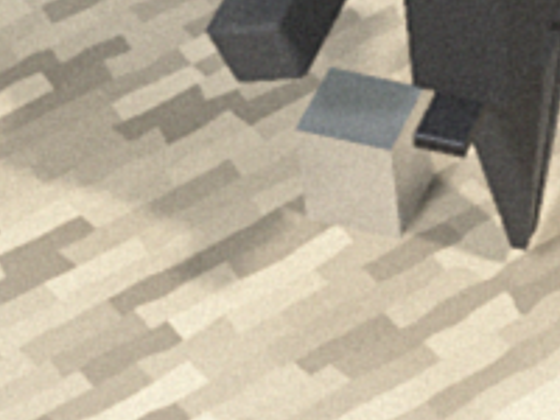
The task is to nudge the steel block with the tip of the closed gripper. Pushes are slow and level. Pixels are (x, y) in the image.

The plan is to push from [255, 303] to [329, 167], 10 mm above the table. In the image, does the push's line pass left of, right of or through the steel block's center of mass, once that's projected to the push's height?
Left of it

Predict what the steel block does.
It slides, and turns clockwise by about 40° (seen from above).
